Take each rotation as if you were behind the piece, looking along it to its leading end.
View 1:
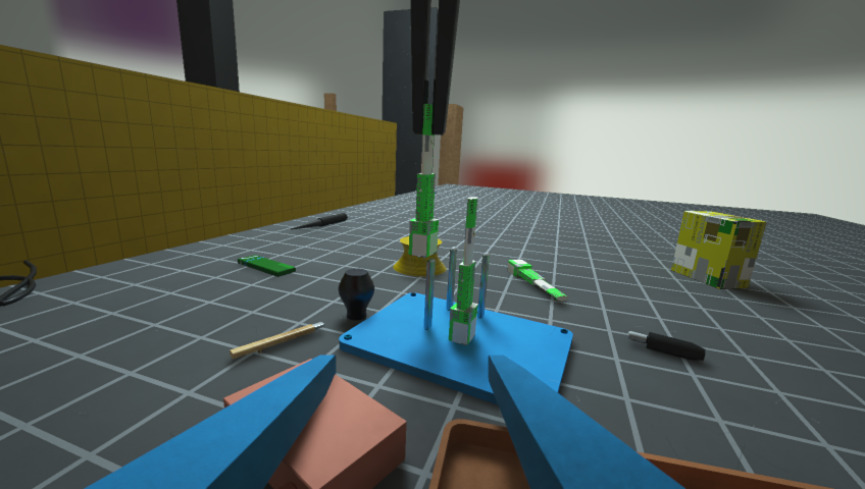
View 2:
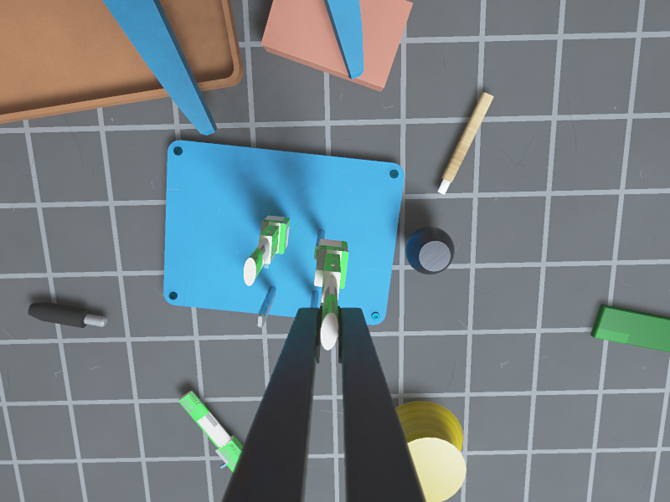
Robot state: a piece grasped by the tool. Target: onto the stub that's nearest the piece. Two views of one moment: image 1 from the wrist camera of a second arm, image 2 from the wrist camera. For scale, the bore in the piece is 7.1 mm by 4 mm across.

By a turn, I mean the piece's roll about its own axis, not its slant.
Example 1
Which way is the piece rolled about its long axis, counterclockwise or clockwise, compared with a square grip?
Clockwise

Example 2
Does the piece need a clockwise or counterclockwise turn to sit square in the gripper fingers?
Counterclockwise
